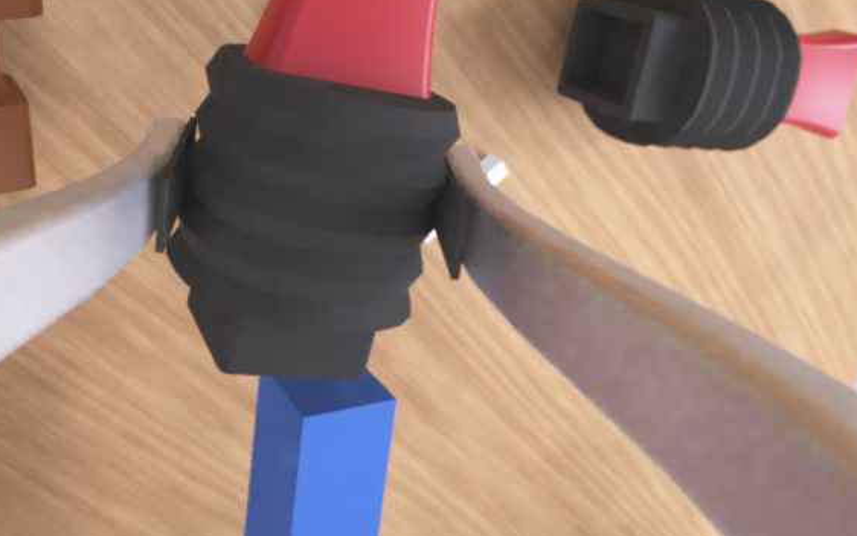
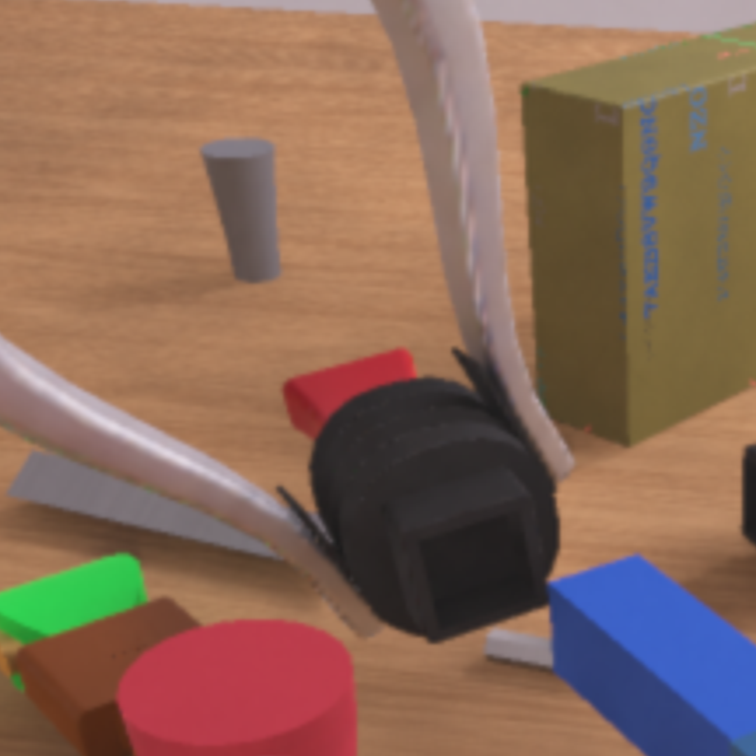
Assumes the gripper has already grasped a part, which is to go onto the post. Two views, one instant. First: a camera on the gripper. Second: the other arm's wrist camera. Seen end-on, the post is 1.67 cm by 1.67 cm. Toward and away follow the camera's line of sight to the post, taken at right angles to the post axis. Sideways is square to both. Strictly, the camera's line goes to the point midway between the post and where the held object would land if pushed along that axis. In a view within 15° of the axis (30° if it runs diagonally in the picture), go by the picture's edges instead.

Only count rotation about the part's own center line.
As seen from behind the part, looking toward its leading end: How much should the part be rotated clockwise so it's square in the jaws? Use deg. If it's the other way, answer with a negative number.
20
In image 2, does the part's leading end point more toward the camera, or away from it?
toward
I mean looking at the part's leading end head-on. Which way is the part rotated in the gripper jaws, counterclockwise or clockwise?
clockwise
